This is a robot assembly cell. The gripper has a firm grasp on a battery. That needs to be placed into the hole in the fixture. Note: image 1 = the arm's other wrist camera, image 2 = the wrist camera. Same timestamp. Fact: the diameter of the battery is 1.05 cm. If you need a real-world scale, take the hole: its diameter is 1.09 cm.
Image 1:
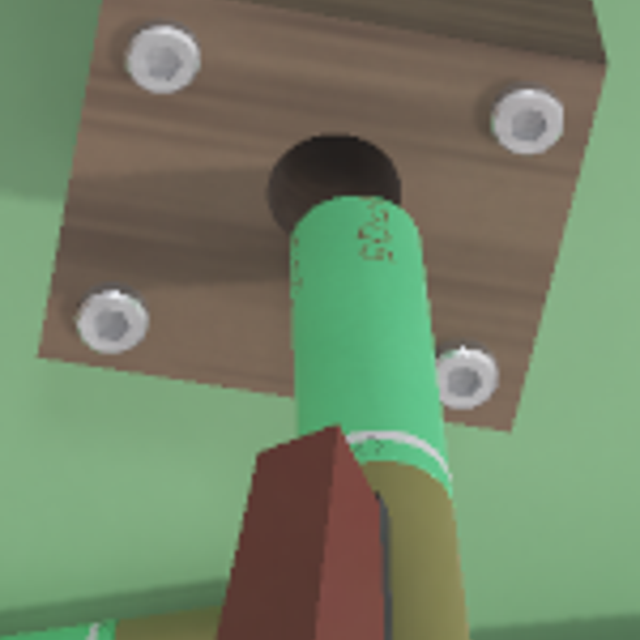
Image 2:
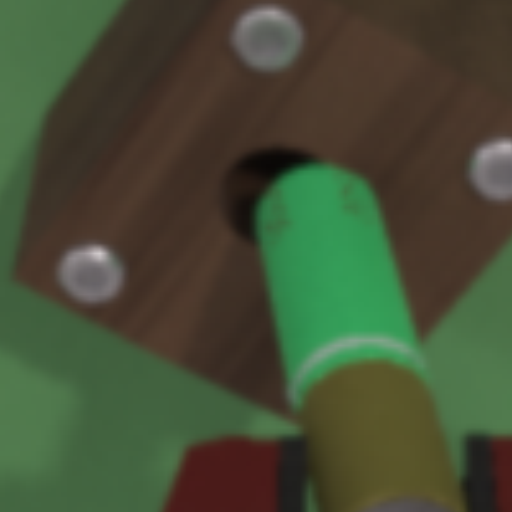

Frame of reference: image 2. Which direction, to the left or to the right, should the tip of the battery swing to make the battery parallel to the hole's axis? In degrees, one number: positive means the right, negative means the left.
7
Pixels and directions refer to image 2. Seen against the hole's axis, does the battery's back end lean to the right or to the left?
Right
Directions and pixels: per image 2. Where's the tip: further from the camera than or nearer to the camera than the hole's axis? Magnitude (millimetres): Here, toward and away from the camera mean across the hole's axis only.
0.4 mm nearer
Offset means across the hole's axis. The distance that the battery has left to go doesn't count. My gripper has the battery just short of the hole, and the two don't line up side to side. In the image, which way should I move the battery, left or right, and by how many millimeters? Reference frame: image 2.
Left, 3.2 mm
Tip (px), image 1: x=354, y=245
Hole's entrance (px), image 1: x=334, y=193
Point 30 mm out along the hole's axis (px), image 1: x=336, y=435
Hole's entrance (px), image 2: x=279, y=198
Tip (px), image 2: x=316, y=213
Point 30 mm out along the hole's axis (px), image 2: x=278, y=407
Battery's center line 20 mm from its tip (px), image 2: x=349, y=349
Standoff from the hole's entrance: 3.1 mm
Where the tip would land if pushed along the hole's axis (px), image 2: x=315, y=194
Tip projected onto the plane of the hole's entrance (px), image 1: x=354, y=223
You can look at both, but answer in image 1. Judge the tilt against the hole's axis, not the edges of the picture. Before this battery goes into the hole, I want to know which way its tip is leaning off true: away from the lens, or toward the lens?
Toward the lens
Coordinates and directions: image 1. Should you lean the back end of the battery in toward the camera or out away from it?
toward
